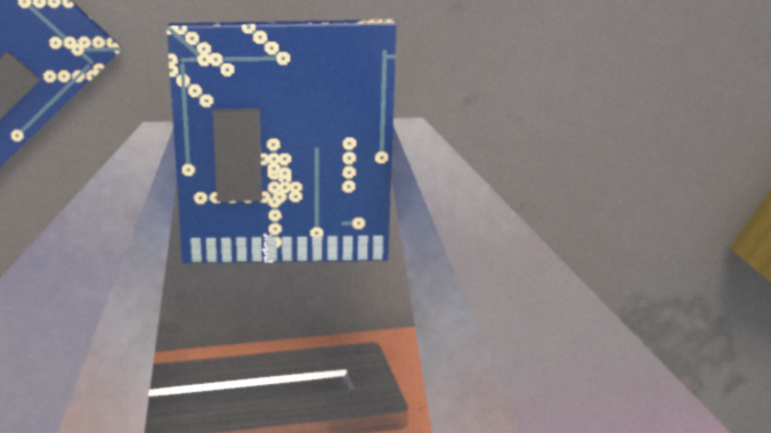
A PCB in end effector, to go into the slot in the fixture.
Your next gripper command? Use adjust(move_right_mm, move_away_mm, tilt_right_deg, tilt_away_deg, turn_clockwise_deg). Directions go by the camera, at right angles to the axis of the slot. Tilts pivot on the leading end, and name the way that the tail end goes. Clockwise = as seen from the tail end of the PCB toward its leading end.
adjust(-5.5, 1.0, 1, 3, -9)
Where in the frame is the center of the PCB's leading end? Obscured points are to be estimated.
(285, 259)
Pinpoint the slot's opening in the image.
(246, 389)
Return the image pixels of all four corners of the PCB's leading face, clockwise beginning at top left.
(183, 257), (387, 255), (388, 261), (182, 264)
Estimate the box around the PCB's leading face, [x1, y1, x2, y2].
[182, 255, 388, 264]
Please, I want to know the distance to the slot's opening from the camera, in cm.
15.0 cm
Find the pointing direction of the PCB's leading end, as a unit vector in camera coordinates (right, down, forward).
[0.02, 0.91, 0.41]
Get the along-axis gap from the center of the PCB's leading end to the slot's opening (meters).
0.0215 m
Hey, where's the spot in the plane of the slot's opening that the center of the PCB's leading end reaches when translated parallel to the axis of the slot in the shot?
(285, 393)
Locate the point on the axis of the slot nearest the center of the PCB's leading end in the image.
(243, 256)
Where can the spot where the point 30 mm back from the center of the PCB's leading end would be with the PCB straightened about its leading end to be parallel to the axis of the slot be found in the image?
(284, 44)
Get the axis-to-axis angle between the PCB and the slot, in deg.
3°
